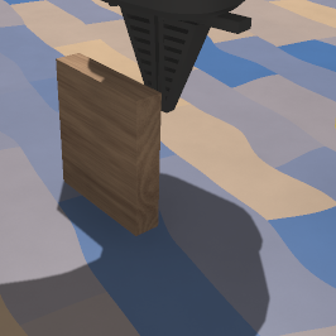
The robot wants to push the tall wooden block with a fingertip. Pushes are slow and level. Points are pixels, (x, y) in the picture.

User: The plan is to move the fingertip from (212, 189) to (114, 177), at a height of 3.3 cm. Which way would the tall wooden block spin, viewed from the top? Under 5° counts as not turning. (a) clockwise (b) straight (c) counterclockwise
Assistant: a
